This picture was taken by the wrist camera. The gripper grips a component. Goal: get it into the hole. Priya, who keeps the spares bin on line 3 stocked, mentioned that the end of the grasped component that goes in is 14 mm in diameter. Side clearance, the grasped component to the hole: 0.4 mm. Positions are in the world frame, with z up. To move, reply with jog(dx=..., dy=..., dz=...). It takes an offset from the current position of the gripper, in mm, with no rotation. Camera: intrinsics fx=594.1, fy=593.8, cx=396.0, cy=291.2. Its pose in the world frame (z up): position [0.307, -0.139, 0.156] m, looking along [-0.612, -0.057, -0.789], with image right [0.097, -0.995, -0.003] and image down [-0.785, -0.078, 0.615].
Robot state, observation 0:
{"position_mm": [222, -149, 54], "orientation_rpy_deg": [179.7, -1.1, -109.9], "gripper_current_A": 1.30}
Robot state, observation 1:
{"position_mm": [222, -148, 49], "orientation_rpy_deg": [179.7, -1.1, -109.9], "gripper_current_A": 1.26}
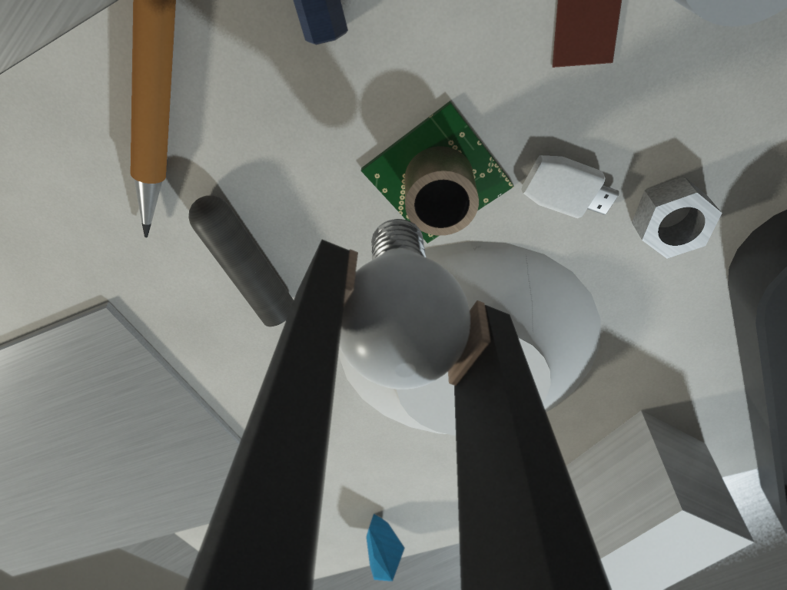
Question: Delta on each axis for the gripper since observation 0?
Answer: [0, 1, -5]
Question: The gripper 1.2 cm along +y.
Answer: jog(dx=0, dy=12, dz=0)
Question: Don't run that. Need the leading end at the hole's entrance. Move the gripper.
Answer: jog(dx=8, dy=-11, dz=-7)
